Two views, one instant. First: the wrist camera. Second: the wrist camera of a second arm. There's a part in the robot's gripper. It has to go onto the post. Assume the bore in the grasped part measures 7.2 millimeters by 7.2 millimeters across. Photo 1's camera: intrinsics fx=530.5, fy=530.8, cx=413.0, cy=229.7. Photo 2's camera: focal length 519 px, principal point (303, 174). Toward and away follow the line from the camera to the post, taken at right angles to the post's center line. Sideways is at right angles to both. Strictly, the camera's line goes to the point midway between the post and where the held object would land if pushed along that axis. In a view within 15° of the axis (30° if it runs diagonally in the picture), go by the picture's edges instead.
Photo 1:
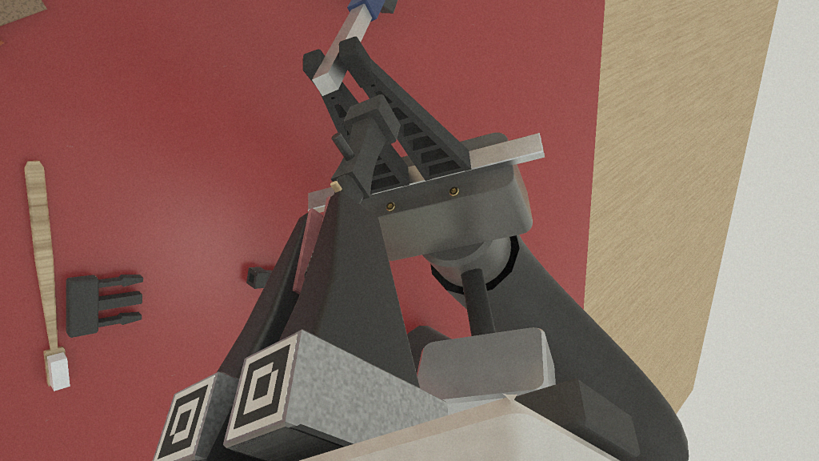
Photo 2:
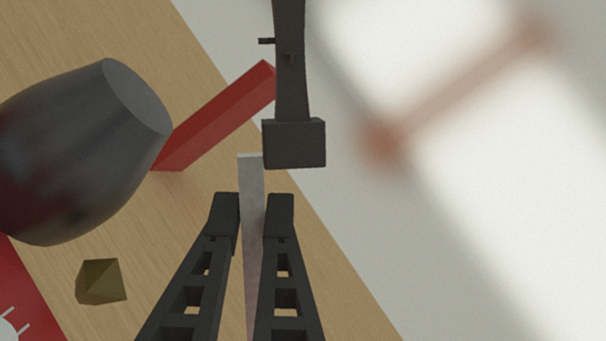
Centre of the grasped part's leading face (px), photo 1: (375, 116)
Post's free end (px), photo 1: (325, 84)
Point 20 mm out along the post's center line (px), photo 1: (309, 114)
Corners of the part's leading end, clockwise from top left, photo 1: (348, 107), (382, 92), (401, 125), (368, 138)
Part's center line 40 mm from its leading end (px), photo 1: (351, 185)
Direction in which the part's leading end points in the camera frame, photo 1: [0.13, -0.67, 0.73]
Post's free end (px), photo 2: (250, 154)
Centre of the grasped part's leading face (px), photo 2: (293, 163)
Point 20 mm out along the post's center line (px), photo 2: (246, 78)
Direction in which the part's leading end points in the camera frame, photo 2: [0.03, 0.98, 0.19]
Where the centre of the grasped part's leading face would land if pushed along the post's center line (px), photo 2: (293, 164)
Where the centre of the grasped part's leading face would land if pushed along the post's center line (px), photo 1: (375, 116)

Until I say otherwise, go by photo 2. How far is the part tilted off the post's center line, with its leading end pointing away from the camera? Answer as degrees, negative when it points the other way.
0

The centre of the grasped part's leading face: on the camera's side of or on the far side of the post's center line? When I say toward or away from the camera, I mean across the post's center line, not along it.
Camera's side

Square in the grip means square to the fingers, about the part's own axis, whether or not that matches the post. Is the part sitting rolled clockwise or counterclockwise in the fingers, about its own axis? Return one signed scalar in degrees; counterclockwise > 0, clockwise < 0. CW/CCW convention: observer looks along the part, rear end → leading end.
-14

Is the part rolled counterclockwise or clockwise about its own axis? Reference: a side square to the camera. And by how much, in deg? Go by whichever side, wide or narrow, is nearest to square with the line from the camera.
Counterclockwise, 5 degrees

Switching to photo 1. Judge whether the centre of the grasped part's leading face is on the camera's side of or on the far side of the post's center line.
Far side

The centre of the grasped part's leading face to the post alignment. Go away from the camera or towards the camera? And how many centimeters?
Towards, 0.31 cm
